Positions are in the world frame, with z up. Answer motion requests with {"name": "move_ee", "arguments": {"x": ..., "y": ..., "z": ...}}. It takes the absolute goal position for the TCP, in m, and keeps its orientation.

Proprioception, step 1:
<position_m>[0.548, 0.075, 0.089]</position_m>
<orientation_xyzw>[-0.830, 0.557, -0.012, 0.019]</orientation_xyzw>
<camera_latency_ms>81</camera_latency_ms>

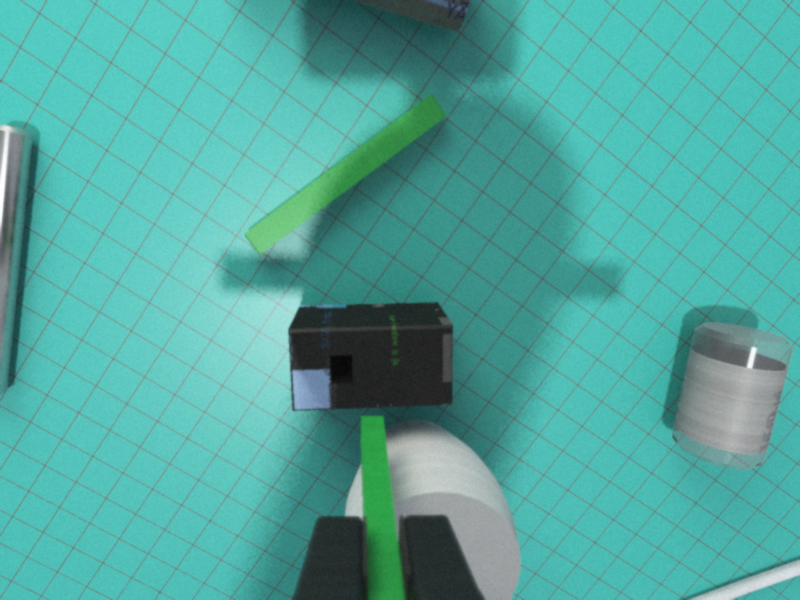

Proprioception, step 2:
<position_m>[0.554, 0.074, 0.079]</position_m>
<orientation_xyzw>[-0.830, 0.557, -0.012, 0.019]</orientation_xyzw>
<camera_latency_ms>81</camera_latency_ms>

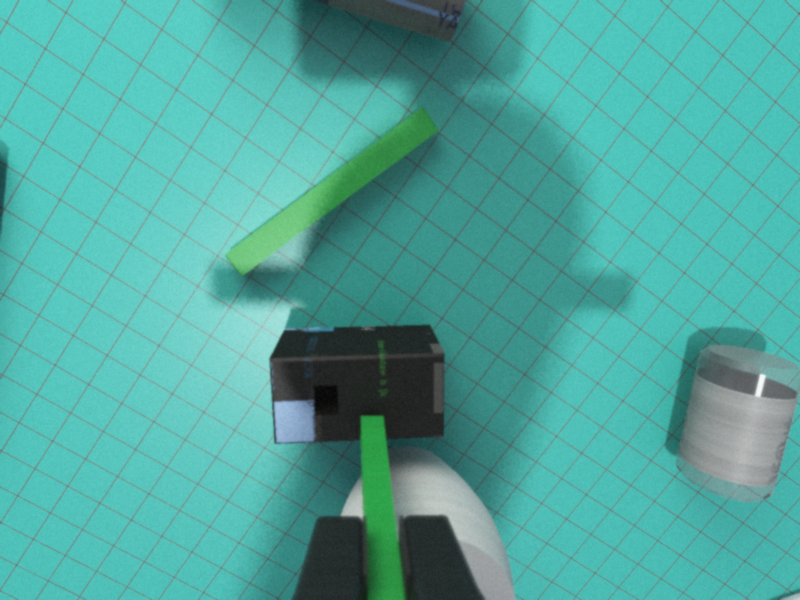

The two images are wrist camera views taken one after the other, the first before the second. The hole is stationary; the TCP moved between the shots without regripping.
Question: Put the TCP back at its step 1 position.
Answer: {"name": "move_ee", "arguments": {"x": 0.548, "y": 0.075, "z": 0.089}}
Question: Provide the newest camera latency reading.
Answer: 81 ms
